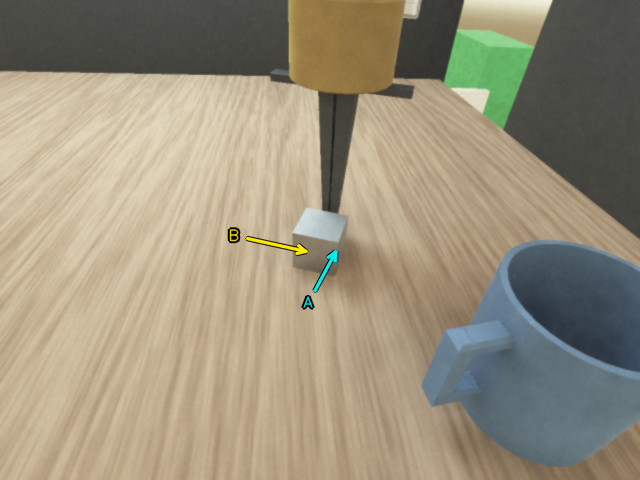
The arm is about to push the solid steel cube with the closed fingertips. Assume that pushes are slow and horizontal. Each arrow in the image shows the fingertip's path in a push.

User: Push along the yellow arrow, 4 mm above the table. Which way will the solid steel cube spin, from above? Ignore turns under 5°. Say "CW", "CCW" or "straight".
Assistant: straight
